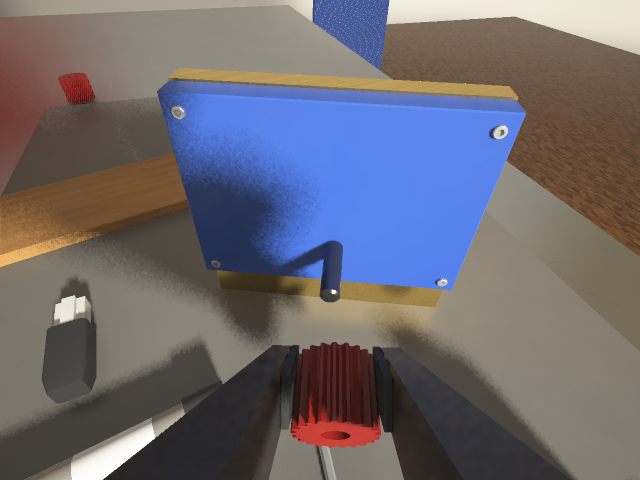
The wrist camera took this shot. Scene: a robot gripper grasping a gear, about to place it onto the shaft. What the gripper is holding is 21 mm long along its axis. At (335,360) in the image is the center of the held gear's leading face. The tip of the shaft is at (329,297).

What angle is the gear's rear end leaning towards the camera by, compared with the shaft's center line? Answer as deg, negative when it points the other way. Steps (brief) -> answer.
If it were straight, the gear would be seen about 61° from end-on
It's seen about 65° from end-on
Its rear end leans 65 - 61 = 4° further from the camera, so its leading end points nearer to the camera
Answer: -4

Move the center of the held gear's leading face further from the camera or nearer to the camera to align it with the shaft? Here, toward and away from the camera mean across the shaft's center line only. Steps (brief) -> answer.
Leading end at (335,360), shaft at (329,297)
Gap along the axis ≈ 20.0 mm
Pushed straight on, it lands at (339,307)
Its miss has a component of 8.7 px further from the camera
Scale that way ≈ 1.82 px/mm
Offset = 8.7 / 1.82 = 4.8 mm
Answer: Nearer
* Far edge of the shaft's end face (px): (329,302)
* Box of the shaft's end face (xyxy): [321, 292, 337, 302]
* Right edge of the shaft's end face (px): (337,298)
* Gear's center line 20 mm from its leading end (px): (335,432)
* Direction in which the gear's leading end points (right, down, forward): [0.03, -0.72, 0.69]
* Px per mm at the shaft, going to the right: 3.0
